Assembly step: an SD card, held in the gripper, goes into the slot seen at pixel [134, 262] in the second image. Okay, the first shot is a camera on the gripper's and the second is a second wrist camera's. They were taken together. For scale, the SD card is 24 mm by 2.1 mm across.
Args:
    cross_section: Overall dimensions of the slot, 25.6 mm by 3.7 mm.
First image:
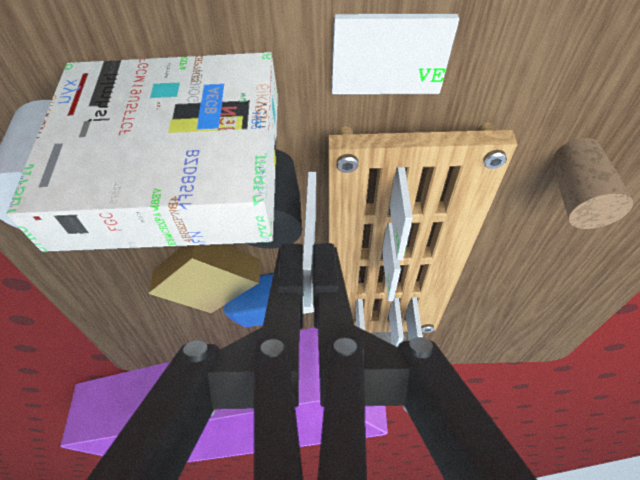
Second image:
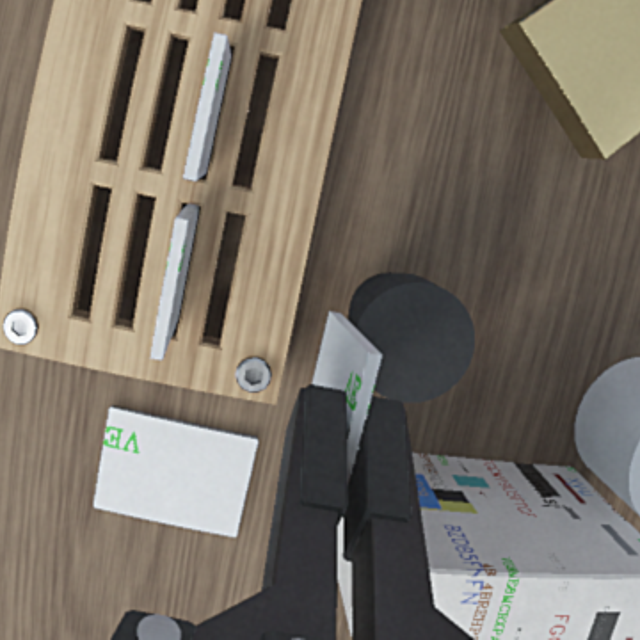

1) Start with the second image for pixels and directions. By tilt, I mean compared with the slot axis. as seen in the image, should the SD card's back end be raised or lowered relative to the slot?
it should be lowered.
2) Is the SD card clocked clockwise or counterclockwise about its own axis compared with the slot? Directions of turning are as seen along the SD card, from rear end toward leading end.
Clockwise
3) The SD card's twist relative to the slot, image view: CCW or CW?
CW
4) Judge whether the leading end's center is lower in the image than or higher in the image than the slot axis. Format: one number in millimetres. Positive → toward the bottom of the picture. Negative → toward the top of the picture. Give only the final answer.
+20
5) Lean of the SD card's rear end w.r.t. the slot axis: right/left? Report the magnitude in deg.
Right, 4°
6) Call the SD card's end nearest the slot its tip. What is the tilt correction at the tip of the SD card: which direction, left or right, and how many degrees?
Right, 4°
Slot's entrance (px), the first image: (422, 193)
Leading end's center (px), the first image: (312, 196)
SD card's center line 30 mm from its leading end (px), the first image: (307, 283)
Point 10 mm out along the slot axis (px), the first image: (426, 216)
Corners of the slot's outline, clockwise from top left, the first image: (423, 167), (434, 167), (422, 215), (412, 215)
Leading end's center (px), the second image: (319, 375)
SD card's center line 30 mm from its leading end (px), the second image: (352, 429)
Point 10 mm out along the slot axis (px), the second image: (126, 270)
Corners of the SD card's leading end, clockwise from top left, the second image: (329, 311), (340, 313), (310, 438), (299, 436)
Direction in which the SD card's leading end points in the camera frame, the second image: [-0.19, -0.06, 0.98]
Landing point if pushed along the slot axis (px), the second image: (315, 361)
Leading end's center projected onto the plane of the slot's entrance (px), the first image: (311, 172)
